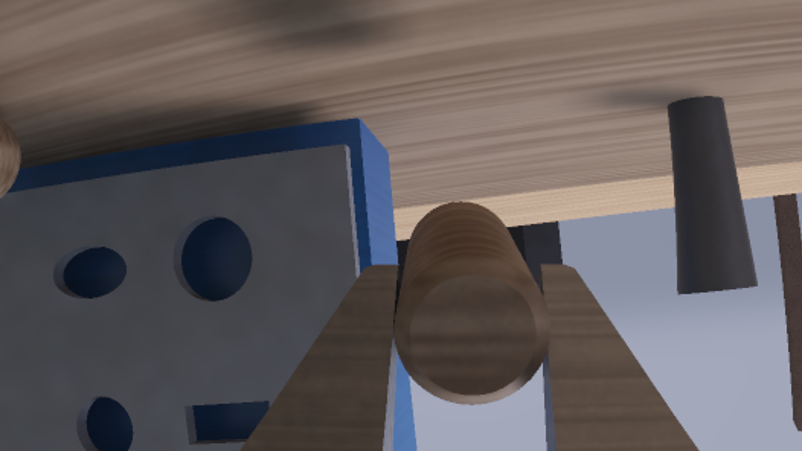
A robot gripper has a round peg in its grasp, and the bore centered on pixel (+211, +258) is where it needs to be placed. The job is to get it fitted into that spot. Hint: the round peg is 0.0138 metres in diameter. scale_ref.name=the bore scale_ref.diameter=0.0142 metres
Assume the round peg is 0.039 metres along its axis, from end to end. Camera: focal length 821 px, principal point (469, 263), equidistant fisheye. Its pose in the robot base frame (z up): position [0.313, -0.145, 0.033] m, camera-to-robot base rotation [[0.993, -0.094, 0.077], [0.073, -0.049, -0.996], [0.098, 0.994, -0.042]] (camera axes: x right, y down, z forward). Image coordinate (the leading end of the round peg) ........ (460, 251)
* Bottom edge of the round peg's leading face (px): (460, 291)
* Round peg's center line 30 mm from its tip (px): (469, 309)
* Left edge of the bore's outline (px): (173, 258)
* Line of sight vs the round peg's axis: 11°
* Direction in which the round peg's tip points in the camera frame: [-0.04, -0.20, 0.98]
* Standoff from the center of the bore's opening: 20.1 mm
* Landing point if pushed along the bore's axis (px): (467, 258)

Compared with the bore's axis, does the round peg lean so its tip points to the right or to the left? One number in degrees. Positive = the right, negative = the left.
-5

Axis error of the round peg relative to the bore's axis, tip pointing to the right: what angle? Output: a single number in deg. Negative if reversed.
-5

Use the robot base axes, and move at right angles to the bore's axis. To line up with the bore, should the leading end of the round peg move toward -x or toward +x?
-x

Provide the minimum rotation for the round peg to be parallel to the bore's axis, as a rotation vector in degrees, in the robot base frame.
[-14, -2, 4]

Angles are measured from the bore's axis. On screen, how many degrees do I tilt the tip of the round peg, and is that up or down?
14°, down

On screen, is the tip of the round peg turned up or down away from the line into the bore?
up

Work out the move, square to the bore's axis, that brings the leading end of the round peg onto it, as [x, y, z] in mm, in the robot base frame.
[-41.7, -5.0, -4.2]

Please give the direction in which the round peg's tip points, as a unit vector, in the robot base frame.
[0.05, -0.97, -0.24]

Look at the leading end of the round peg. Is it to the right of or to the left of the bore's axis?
Right

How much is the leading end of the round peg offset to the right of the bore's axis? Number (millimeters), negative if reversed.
42.2
